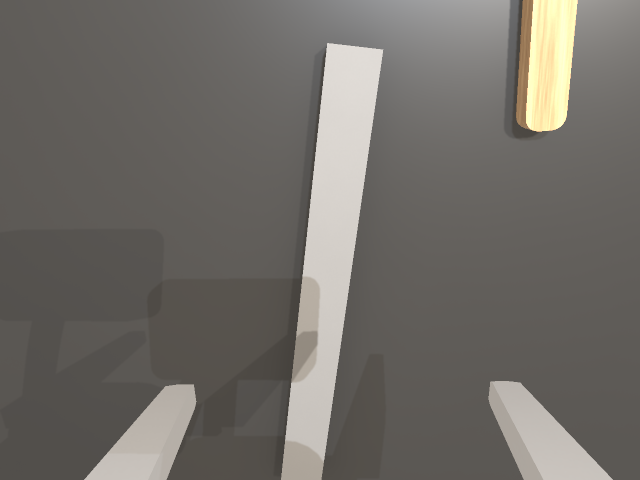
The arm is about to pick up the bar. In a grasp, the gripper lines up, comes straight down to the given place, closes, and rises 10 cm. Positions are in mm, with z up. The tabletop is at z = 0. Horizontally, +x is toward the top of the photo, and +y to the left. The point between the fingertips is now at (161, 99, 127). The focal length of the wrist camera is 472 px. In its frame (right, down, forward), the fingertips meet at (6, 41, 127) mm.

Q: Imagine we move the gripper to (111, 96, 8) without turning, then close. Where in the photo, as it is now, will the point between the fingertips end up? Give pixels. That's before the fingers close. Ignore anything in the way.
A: (342, 327)

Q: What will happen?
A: It's held firmly, and lifts cleanly.

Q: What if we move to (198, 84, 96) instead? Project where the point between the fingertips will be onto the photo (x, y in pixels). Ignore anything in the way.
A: (391, 225)

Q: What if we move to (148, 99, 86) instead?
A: (338, 348)

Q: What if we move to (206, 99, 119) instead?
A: (342, 223)

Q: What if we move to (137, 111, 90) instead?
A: (305, 380)

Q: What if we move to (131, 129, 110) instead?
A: (247, 434)

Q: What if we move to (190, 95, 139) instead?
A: (364, 318)
